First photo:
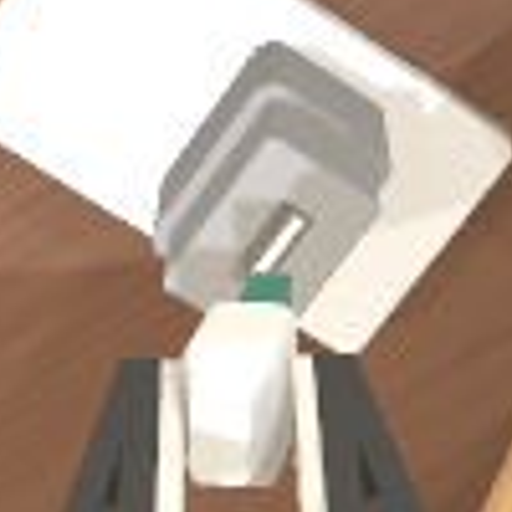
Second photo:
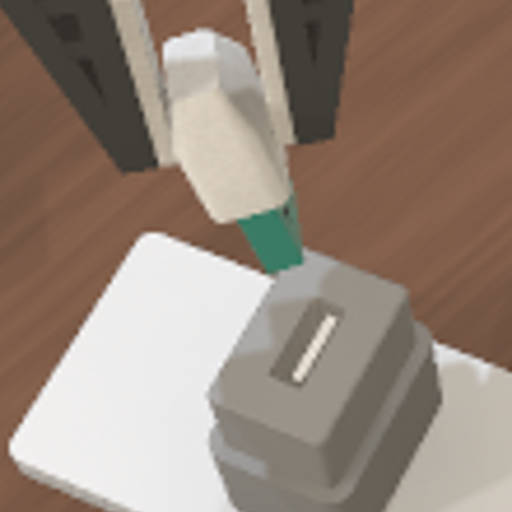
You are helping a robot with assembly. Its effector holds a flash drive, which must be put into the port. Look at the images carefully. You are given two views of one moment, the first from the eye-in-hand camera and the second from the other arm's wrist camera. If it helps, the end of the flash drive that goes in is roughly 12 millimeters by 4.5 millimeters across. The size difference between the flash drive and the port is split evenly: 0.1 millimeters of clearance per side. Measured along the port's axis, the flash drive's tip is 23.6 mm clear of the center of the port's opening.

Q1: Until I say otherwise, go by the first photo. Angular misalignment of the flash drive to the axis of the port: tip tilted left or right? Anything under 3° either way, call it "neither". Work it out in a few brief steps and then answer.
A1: Tip at [272, 325]
30 mm back along its center line: [219, 441]
If it were straight, that would be at [272, 474]
The difference has a component of 53.2 px left
At about 10.78 px/mm, that's 53.2 / 10.78 = 4.9 mm
Its rear end leans asin(4.9 / 30) = 9° that way, so its tip points right
So: right
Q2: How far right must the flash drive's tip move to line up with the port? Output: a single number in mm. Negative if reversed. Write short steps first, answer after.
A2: Tip at [272, 325], port at [270, 247]
Gap along the axis ≈ 23.6 mm
Pushed straight in, it lands at [273, 233]
Its miss has a component of 2.5 px right
Scale that way ≈ 8.38 px/mm
Offset = 2.5 / 8.38 = 0.3 mm
So: -0.3
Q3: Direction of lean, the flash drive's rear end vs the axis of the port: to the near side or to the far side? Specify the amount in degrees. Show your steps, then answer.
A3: Tip at [272, 325]
30 mm back along its center line: [219, 441]
If it were straight, that would be at [272, 474]
The difference has a component of 29.3 px to the near side
At about 9.38 px/mm, that's 29.3 / 9.38 = 3.1 mm
Its rear end leans asin(3.1 / 30) = 6° that way, so its tip points to the far side
So: near side, 6°
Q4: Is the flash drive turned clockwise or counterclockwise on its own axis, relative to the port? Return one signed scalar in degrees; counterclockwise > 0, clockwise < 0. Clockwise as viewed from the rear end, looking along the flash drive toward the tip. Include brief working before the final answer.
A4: Across its tip, its midline runs from [252, 323] to [293, 326]
Matched to the port, that would run from [255, 312] to [289, 337]
So it's rolled about 36° counterclockwise
So: 36
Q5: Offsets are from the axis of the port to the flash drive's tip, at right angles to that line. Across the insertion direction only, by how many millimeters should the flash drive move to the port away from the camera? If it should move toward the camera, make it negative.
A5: +1.9 mm
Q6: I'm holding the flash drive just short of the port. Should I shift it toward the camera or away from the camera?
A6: I should shift it away from the camera.
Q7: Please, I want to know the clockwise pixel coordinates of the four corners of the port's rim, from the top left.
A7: [283, 198], [316, 219], [258, 295], [225, 275]
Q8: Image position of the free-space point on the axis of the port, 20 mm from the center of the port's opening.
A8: [270, 325]
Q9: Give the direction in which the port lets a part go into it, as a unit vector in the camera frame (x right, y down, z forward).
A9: [0.04, -0.35, 0.93]
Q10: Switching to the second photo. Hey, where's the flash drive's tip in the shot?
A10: [281, 229]
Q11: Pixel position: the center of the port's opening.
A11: [307, 341]
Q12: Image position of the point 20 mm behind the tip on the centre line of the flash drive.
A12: [222, 123]
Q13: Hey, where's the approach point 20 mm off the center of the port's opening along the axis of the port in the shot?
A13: [284, 259]
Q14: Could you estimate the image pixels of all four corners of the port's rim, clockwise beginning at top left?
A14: [313, 295], [347, 308], [301, 389], [267, 375]
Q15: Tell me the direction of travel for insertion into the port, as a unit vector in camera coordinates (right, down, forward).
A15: [0.05, 0.50, 0.87]
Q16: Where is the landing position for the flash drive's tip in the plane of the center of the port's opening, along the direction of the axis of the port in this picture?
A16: [308, 328]
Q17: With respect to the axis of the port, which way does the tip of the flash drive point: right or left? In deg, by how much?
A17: right, 9°
